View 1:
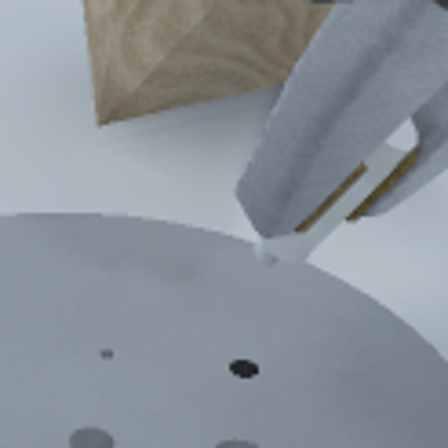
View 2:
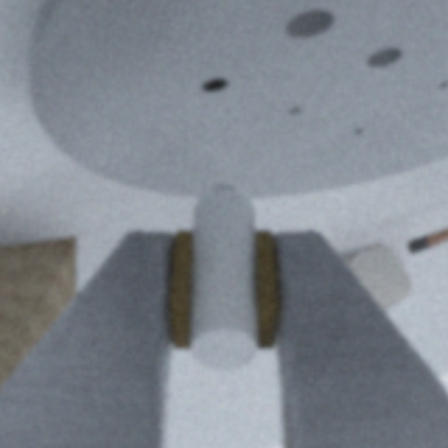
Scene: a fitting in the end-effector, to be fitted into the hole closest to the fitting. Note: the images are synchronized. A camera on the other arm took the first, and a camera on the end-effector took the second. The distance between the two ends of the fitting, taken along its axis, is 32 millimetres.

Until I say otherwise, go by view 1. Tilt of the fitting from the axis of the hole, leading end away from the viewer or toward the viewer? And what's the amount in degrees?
Can't tell exactly from this view: somewhere between 4° toward and 25° away. A closer look or another angle would help.
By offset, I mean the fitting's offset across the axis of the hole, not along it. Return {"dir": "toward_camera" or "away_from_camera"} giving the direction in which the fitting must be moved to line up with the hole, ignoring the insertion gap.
{"dir": "toward_camera"}
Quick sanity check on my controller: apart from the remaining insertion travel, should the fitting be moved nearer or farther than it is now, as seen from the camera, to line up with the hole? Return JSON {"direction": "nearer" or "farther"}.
{"direction": "nearer"}
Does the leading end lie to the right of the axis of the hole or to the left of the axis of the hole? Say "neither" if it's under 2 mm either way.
neither
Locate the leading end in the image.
[264, 253]
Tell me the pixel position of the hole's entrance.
[243, 368]
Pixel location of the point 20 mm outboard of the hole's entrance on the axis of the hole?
[257, 253]
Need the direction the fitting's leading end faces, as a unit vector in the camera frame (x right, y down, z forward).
[-0.55, 0.65, 0.53]
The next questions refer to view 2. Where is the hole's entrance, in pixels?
[215, 85]
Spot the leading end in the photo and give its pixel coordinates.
[224, 193]
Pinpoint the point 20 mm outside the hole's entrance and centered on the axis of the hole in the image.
[237, 196]
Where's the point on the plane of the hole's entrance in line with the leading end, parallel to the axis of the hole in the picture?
[203, 88]
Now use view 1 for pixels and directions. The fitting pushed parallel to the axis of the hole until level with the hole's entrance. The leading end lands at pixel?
[251, 362]
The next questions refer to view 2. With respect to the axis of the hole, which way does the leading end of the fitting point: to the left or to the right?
right
